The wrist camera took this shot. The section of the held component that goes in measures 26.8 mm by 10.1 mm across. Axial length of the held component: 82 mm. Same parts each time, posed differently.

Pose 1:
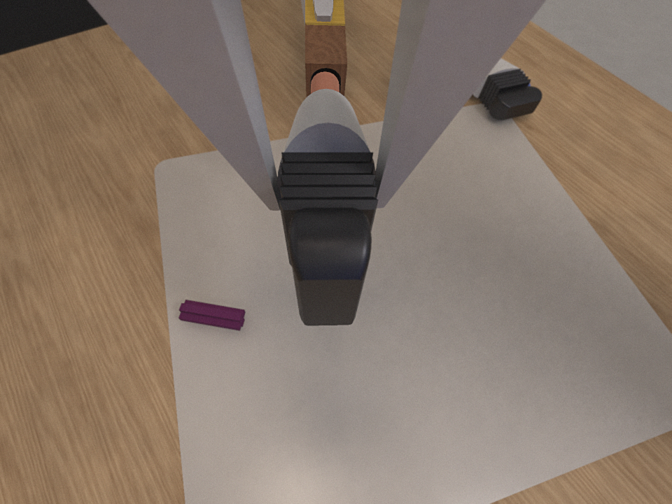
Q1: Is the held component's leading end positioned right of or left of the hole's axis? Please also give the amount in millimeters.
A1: Left, 0.3 mm
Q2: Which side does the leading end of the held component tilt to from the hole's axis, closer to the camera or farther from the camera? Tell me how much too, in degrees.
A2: Farther, 6 degrees
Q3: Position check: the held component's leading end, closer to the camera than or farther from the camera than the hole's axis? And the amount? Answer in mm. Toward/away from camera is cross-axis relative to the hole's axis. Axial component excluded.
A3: Closer, 10.6 mm
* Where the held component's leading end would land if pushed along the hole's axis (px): [324, 76]
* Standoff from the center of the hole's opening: 13.1 mm

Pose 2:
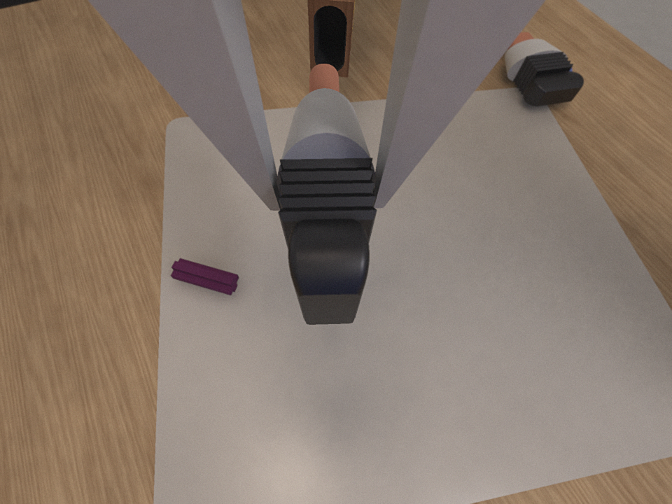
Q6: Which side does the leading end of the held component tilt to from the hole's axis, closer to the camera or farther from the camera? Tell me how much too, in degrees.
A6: Farther, 3 degrees
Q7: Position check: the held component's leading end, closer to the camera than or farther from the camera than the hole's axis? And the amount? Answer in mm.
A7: Farther, 2.5 mm
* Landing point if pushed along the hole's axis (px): [329, 47]
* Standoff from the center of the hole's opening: 22.4 mm

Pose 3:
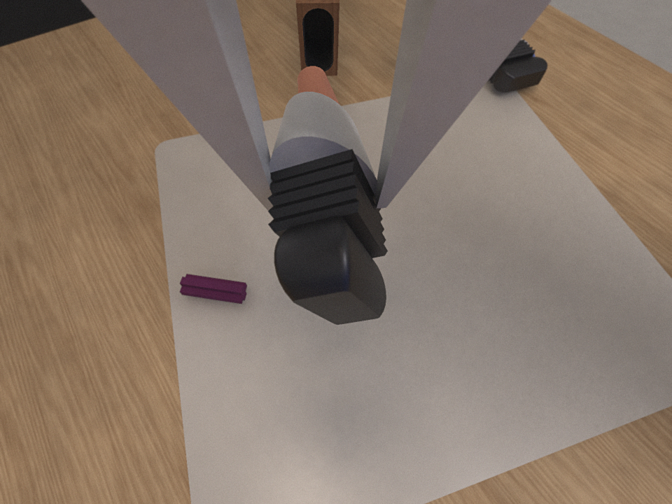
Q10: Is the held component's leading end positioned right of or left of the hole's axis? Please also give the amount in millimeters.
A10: Left, 0.1 mm
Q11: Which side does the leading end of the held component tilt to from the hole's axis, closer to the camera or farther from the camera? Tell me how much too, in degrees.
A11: 0 degrees
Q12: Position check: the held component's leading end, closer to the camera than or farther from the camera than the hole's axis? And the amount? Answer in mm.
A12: Closer, 2.9 mm
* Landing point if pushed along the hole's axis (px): [318, 36]
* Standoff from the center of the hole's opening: 30.1 mm

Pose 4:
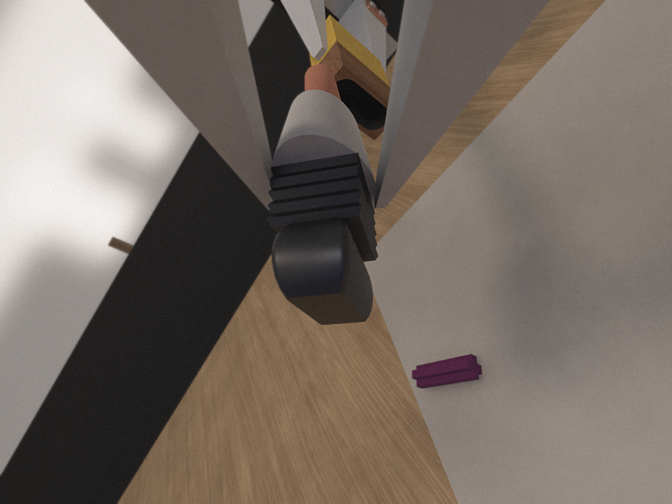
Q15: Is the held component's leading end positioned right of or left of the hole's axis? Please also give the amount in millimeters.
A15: Left, 11.8 mm
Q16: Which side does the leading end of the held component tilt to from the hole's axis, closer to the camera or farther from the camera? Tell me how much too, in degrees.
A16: Closer, 15 degrees
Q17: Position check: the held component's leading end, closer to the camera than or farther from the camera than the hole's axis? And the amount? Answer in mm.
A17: Closer, 13.1 mm
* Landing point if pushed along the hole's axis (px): [323, 83]
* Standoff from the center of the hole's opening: 6.5 mm

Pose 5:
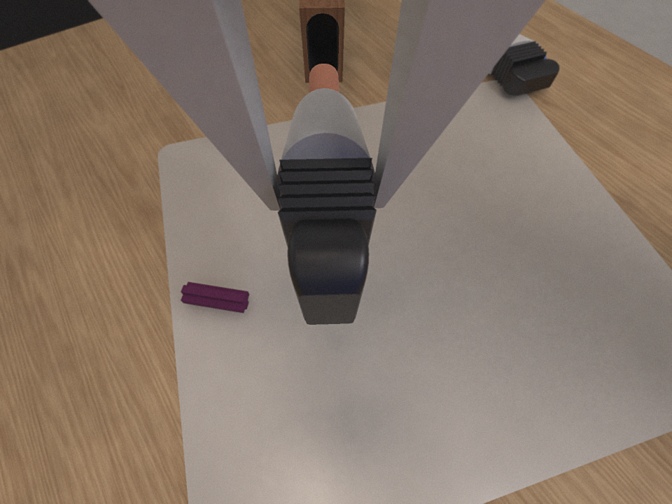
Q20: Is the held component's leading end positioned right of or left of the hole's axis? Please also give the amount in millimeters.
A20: 0.0 mm
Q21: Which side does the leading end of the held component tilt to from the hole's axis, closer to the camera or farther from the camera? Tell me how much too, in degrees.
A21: 0 degrees
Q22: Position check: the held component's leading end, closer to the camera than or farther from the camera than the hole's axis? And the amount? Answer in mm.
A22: 0.0 mm
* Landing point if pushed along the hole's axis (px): [323, 49]
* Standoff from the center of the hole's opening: 22.4 mm

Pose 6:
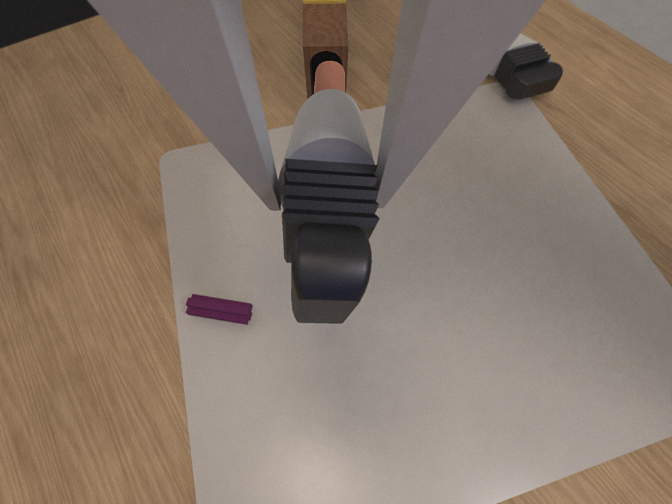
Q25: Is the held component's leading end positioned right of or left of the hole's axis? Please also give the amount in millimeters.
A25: Right, 0.6 mm
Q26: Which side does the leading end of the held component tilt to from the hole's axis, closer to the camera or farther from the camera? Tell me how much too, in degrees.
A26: 0 degrees
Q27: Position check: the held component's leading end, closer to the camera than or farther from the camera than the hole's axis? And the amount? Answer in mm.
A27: Closer, 7.6 mm
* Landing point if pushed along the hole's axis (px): [327, 66]
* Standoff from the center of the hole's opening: 10.8 mm

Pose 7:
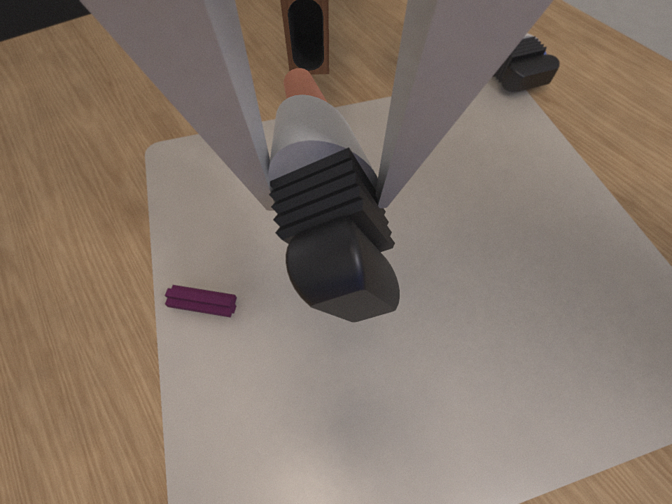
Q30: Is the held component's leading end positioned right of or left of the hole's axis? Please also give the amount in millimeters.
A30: Right, 0.2 mm
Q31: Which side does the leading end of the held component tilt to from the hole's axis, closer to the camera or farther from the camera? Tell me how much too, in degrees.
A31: Farther, 1 degree
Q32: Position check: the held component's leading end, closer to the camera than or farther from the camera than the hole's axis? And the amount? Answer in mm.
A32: Farther, 8.5 mm
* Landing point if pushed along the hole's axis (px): [307, 57]
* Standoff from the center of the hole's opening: 18.7 mm

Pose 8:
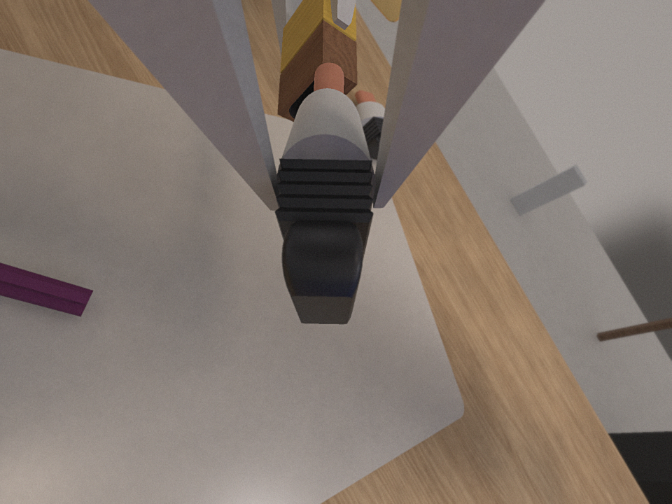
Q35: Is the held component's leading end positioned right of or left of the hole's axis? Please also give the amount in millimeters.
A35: Right, 5.3 mm
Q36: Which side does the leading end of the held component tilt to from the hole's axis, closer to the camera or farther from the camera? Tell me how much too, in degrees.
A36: Farther, 2 degrees
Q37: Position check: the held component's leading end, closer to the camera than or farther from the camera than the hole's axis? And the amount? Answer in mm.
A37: Closer, 9.7 mm
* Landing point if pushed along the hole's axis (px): [329, 81]
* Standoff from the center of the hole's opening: 4.6 mm
